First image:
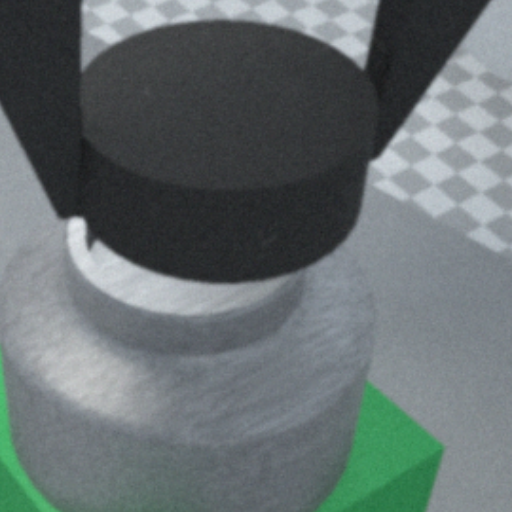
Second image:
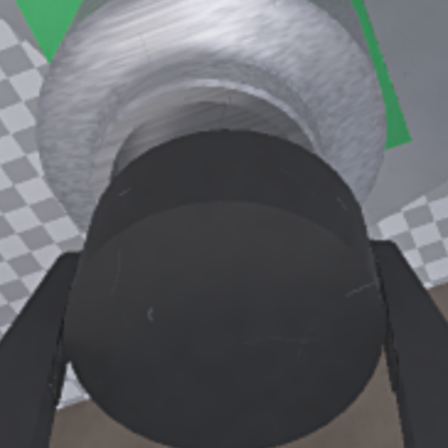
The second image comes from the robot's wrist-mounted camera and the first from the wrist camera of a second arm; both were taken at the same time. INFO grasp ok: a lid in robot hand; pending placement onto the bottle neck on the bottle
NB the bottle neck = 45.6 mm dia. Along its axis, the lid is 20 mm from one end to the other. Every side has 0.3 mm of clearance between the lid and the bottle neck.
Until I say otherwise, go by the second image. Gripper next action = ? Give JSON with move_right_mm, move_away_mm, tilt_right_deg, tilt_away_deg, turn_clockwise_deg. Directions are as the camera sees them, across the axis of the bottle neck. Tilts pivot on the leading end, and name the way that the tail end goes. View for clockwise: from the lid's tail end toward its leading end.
{"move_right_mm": -4.4, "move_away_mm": -3.8, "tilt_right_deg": 0, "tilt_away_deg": 0, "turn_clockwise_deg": 0}
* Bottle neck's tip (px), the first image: x=184, y=232
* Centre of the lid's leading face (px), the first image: x=215, y=189
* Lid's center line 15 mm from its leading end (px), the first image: x=220, y=119
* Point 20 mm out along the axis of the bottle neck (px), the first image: x=188, y=145
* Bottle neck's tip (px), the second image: x=208, y=188
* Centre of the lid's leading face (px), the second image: x=228, y=250
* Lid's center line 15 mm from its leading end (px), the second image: x=226, y=313
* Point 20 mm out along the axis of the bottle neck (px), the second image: x=202, y=260
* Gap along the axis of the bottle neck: 12.5 mm
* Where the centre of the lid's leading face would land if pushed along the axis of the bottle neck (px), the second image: x=230, y=206
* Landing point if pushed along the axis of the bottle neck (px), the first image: x=212, y=242
